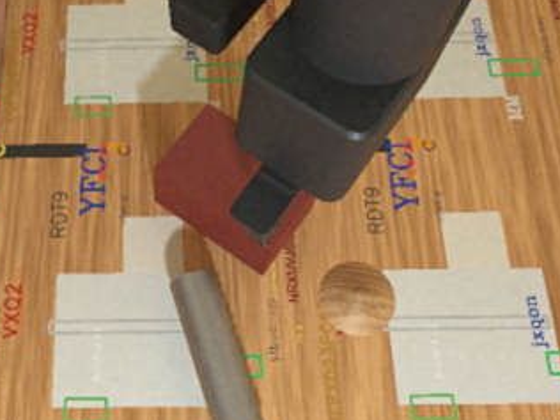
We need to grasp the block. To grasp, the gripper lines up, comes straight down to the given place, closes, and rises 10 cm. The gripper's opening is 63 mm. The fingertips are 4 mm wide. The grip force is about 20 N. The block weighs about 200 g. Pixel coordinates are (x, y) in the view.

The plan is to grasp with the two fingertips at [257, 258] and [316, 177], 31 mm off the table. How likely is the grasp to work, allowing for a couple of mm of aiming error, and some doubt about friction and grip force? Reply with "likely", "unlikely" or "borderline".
likely
